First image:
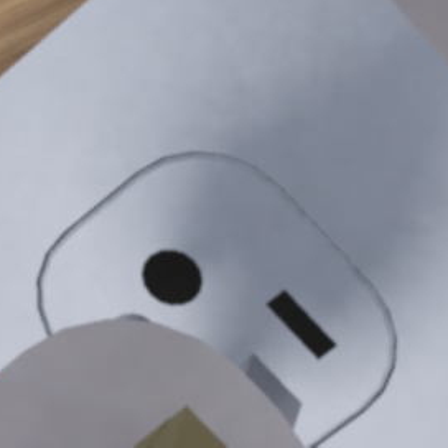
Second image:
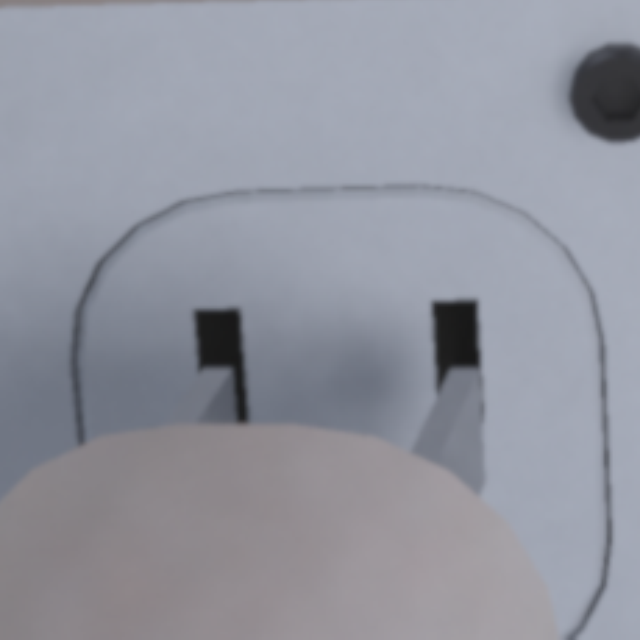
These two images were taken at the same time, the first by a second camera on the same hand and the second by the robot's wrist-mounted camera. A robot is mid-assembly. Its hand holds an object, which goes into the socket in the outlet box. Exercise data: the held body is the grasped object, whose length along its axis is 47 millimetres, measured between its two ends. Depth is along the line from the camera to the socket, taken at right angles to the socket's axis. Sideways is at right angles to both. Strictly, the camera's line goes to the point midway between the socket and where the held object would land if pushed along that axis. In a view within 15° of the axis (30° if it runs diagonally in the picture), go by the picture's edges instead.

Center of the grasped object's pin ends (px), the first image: [180, 382]
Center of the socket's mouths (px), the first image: [215, 322]
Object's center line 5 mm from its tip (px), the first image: [165, 412]
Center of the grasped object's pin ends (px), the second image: [352, 513]
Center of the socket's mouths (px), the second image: [346, 452]
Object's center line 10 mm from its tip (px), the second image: [300, 616]
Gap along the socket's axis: 7.8 mm
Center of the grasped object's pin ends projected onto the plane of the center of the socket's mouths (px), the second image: [375, 442]
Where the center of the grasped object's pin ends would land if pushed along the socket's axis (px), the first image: [207, 336]

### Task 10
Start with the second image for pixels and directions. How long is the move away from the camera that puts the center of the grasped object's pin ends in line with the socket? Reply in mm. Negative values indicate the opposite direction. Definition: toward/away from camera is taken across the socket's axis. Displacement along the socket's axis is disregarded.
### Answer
1.1

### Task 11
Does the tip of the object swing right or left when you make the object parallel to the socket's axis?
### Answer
Left

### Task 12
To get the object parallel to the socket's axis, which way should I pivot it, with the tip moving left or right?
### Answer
Left
